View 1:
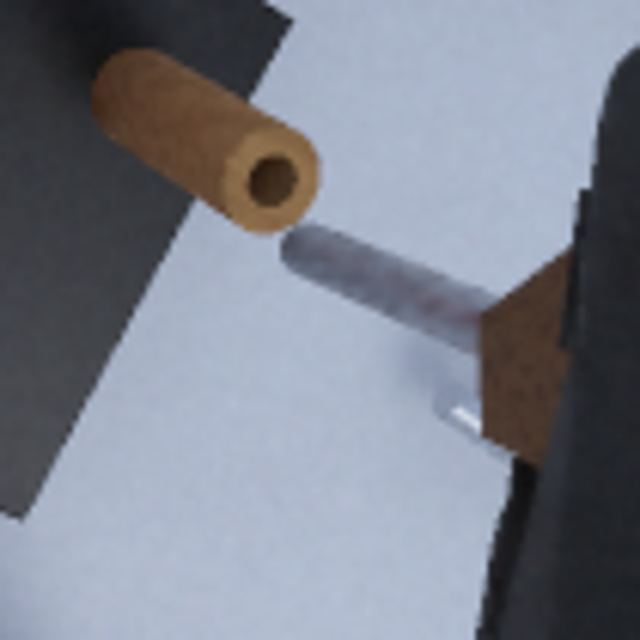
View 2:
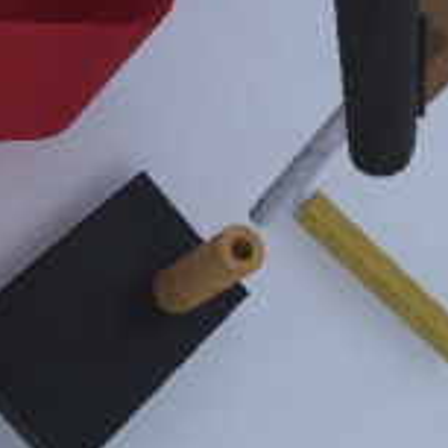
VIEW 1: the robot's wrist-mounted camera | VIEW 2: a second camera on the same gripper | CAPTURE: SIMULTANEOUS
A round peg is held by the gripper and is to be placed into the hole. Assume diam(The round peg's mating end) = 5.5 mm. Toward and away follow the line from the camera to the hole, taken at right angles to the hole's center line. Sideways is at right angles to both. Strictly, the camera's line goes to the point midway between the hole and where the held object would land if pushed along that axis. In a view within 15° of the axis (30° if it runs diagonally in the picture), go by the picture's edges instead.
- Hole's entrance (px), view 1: (272, 181)
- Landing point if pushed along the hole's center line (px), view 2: (220, 243)
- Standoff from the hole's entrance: 19 mm
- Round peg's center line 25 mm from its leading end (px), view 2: (315, 155)
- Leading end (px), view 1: (305, 248)
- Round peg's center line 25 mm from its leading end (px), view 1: (412, 294)
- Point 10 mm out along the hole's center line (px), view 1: (315, 208)
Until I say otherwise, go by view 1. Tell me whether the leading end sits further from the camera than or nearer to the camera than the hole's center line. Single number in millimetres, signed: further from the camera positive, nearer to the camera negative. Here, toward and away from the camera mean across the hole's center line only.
-4
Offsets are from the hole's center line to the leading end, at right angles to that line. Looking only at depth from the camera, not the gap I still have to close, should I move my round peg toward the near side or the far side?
Toward the far side.
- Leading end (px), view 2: (260, 217)
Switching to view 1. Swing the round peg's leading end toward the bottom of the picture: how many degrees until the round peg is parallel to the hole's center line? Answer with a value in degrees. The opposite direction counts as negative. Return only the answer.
-4
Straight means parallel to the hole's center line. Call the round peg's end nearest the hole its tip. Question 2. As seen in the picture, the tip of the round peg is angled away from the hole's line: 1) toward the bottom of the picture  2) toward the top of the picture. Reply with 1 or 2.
1
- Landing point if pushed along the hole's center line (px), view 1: (225, 195)
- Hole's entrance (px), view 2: (242, 248)
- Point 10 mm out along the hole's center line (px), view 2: (263, 234)
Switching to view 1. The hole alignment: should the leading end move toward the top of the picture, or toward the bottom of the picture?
Up
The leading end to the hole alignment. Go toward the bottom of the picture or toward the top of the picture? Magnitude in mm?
4 mm up
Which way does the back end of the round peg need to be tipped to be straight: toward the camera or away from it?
The back end needs to be tipped away from the camera.
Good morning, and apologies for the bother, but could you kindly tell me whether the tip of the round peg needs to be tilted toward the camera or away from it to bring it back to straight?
Toward
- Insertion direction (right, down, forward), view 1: [-0.56, -0.26, 0.78]
